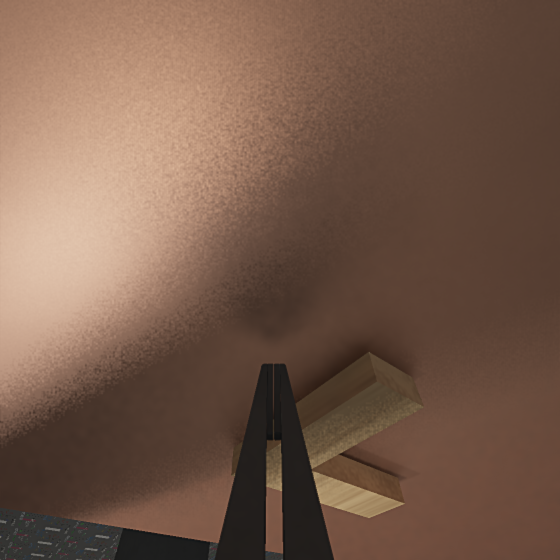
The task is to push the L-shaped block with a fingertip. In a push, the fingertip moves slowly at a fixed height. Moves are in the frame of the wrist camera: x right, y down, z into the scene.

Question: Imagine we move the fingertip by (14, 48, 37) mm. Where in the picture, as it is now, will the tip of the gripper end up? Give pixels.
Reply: (303, 443)

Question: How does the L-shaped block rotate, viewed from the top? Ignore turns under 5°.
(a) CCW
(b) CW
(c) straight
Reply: c

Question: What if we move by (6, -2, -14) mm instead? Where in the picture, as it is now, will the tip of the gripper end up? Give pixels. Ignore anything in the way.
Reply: (290, 371)

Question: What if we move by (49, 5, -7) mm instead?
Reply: (405, 385)

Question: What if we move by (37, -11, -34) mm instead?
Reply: (399, 359)
